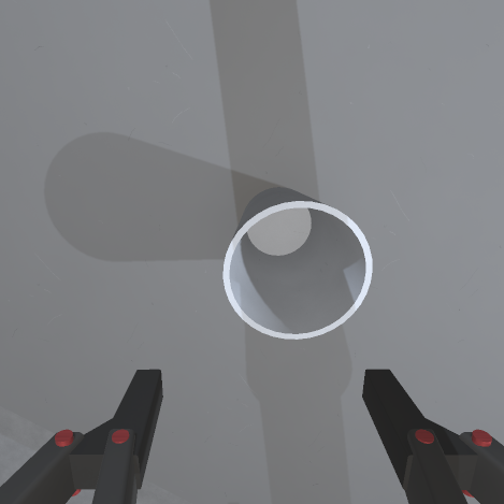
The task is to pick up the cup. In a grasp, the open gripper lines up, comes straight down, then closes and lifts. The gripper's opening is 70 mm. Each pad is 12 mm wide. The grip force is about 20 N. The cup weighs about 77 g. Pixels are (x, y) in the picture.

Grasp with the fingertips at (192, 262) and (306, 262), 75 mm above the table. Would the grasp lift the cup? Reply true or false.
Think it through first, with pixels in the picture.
Way in: clear.
The fingers overlap it by 29 mm from their tips.
Width at the pads: 4 mm
Once gripped, the pads press on it about 5° from head-on.
Weight: about 77 g
Center of mass: (285, 243), 37 mm horizontally from the middle of where it's gripped
The pads can hold that.
Answer: true
